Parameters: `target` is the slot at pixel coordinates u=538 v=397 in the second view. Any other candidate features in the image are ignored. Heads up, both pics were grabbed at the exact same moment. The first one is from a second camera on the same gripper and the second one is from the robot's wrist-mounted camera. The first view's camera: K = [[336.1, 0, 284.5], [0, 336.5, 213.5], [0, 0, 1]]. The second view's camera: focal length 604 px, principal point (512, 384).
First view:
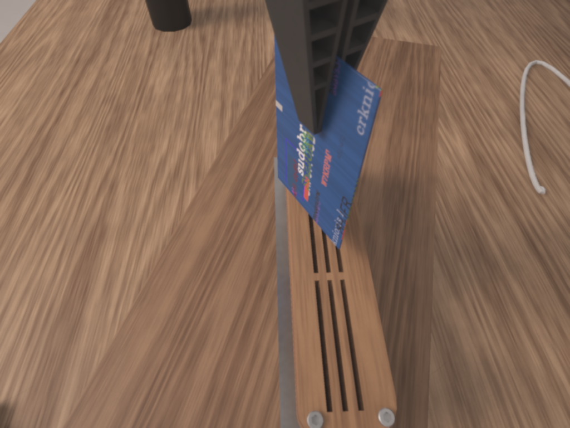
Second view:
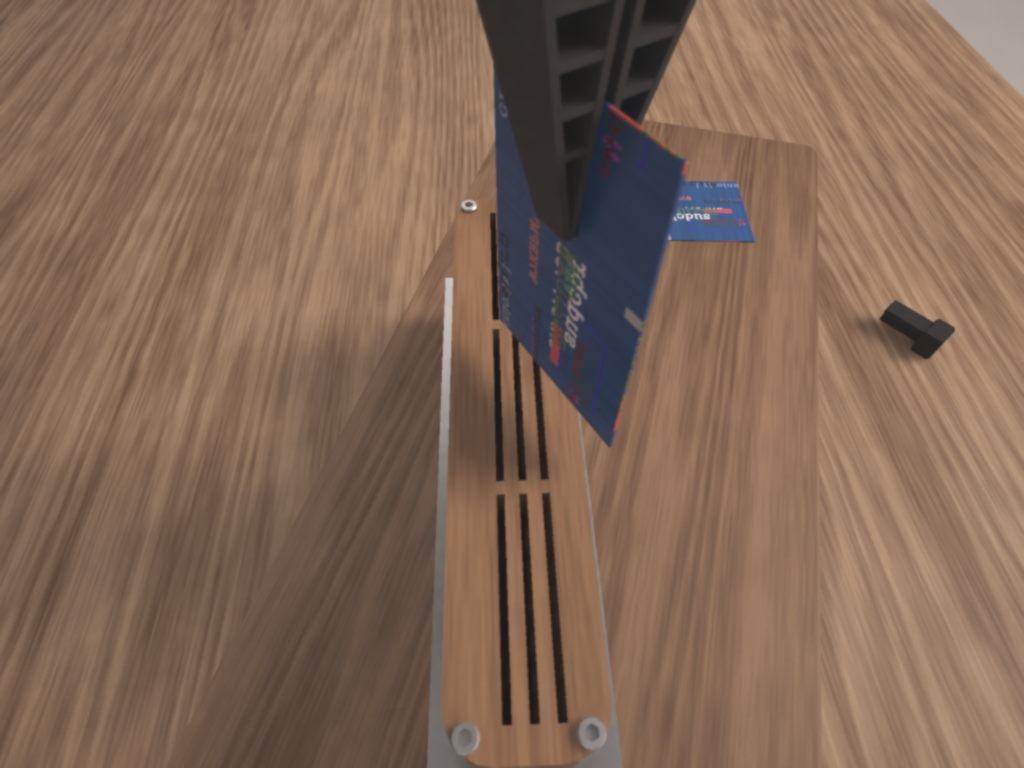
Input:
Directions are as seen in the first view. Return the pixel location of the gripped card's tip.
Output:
(306, 210)
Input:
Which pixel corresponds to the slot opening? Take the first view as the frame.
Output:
(311, 226)
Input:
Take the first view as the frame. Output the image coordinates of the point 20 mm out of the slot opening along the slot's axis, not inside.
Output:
(314, 203)
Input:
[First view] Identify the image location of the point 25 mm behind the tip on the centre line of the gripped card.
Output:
(309, 178)
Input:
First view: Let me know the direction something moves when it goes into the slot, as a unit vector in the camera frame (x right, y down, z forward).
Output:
[0.00, 0.58, 0.82]
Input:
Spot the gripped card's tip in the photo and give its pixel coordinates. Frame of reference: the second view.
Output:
(551, 378)
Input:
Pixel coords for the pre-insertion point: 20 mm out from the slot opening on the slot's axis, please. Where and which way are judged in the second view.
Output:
(541, 356)
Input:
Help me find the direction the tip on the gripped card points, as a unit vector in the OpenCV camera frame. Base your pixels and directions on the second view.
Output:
[0.00, 0.58, 0.82]
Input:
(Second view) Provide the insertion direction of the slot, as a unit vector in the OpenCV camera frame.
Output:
[0.00, 0.58, 0.82]
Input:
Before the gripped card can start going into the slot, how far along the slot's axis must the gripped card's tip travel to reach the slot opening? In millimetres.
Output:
12.0 mm
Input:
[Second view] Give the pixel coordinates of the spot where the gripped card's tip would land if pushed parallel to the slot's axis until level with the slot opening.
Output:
(549, 401)
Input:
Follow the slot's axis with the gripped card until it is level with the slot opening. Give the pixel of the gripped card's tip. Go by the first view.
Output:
(305, 223)
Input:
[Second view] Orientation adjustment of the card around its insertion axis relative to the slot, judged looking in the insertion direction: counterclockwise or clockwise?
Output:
clockwise
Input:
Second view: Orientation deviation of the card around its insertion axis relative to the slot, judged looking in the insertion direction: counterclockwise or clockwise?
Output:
counterclockwise
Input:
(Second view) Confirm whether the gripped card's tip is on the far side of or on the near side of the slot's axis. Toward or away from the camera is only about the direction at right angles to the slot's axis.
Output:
near side
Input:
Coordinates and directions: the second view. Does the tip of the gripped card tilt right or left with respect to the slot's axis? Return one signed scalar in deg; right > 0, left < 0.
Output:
0
